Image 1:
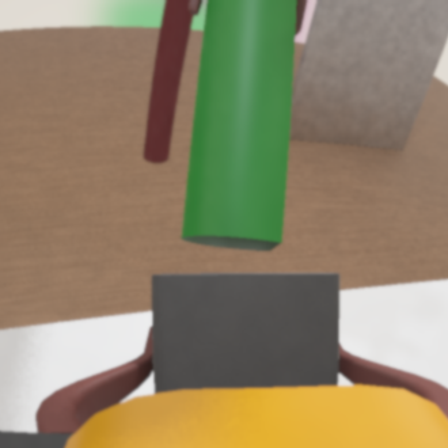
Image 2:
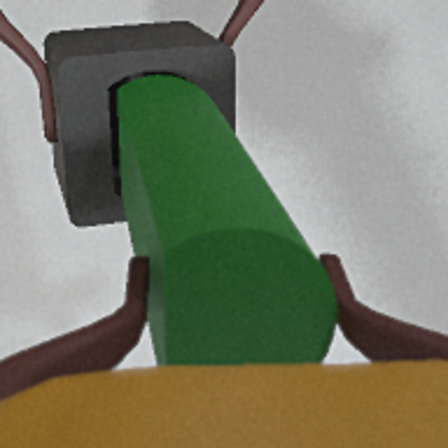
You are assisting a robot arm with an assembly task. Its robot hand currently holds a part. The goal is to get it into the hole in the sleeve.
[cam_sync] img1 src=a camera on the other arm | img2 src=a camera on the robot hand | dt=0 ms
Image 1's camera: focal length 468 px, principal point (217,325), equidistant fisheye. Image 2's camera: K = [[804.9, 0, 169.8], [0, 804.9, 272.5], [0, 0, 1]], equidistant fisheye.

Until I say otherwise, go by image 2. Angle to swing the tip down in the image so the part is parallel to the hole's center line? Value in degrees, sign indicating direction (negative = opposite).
1
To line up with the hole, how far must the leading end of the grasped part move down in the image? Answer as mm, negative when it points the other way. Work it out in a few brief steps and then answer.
Tip at (157,140), hole at (151,137)
Gap along the axis ≈ 9.1 mm
Pushed straight in, it lands at (150,131)
Its miss has a component of 6.4 px up in the image
Scale that way ≈ 3.44 px/mm
Offset = 6.4 / 3.44 = 1.9 mm
Answer: 1.9
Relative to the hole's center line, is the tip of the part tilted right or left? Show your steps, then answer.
Tip at (157,140)
50 mm back along its center line: (185,215)
If it were straight, that would be at (208,210)
The difference has a component of 22.8 px left
At about 4.63 px/mm, that's 22.8 / 4.63 = 4.9 mm
Its back end leans asin(4.9 / 50) = 6° that way, so its tip points right
Answer: Right
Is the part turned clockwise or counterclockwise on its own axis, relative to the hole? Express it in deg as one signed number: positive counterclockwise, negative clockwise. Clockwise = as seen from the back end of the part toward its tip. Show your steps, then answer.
Across its tip, its midline runs from (104,143) to (210,138)
Matched to the hole, that would run from (104,144) to (210,137)
So it's rolled about 1° clockwise
Answer: -1
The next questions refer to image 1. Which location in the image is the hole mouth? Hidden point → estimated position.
(241,274)
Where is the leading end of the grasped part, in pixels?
(241,244)
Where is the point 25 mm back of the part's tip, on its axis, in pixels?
(248,163)
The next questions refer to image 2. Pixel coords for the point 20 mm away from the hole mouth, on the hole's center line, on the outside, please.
(167,160)
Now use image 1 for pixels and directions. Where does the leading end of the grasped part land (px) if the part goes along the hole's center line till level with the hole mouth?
(241,274)
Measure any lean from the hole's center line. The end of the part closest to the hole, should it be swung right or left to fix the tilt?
It should be swung right.
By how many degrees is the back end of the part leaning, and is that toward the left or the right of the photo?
6°, toward the right.
